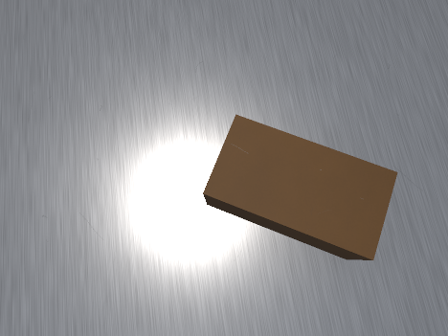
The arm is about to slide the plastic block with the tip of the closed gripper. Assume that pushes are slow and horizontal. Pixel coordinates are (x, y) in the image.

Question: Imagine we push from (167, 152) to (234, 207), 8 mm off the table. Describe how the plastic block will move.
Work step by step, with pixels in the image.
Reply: In the image, it goes mostly right.
The center of mass is at (293, 190). Projected to the push's height, it's at (289, 193).
The push's line passes below the center of mass.
Pushing right, below the center of mass, turns it counterclockwise.
Answer: It slides, and turns counterclockwise by about 25° (seen from above).
